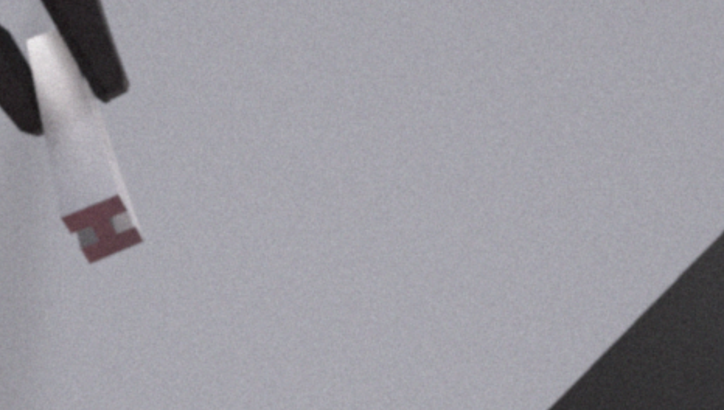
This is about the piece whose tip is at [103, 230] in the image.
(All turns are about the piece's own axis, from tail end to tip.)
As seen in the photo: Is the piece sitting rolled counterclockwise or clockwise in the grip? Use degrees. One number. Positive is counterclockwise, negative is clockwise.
-5.4
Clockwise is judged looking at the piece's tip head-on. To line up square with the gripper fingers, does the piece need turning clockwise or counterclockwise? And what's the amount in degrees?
5.4° counterclockwise
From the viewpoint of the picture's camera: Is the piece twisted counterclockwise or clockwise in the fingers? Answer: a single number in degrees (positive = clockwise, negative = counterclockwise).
5.4
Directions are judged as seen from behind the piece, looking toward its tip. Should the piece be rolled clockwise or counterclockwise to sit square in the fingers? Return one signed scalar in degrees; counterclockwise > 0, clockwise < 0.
-5.4
